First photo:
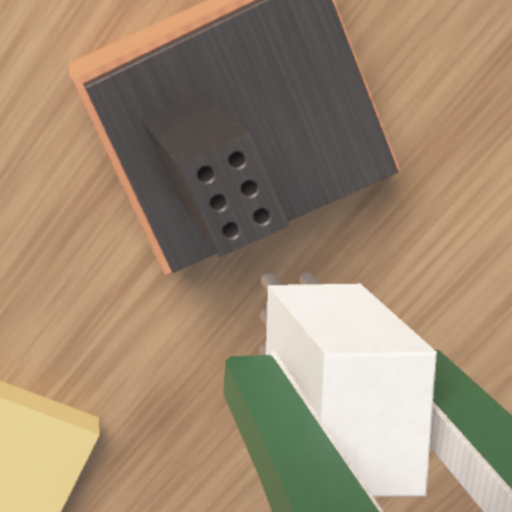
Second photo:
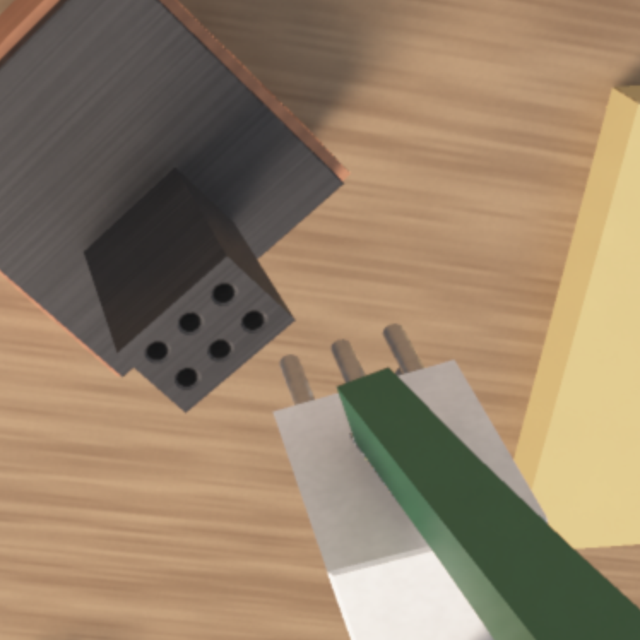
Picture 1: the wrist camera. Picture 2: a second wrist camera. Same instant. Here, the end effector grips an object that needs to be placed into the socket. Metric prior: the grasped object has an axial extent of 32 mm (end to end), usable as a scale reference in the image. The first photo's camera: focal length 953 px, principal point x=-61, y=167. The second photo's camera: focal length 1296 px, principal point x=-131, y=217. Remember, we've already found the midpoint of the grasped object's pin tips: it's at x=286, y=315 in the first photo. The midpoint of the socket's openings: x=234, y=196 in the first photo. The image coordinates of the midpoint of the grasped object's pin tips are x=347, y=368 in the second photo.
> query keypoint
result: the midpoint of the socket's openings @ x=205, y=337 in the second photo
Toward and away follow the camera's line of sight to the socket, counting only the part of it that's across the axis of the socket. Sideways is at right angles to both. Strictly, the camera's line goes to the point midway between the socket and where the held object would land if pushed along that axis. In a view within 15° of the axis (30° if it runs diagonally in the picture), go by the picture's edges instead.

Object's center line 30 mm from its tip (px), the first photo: x=368, y=416
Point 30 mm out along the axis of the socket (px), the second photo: x=277, y=487
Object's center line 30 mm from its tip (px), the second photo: x=442, y=579
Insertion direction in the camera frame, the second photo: [0.02, -0.38, 0.92]
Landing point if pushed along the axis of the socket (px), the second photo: x=293, y=286
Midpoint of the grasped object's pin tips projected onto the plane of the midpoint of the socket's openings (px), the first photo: x=245, y=262
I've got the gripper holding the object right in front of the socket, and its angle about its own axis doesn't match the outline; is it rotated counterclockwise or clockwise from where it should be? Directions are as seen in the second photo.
It's rotated 24° clockwise from where it should be.
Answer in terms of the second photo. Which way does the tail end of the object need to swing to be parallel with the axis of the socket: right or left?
Right
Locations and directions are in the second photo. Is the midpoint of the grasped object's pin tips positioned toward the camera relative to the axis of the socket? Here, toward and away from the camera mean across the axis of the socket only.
Yes
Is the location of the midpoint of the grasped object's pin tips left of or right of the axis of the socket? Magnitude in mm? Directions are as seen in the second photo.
Right, 11.2 mm
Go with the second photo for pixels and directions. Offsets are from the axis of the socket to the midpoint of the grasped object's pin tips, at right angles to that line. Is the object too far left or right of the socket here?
right
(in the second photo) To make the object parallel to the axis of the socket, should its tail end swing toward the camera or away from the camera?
Toward
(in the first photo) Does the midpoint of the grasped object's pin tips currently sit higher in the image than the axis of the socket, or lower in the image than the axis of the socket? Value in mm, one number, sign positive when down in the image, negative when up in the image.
10.9
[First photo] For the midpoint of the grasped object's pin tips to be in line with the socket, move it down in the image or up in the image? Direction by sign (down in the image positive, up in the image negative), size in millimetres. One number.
-10.9
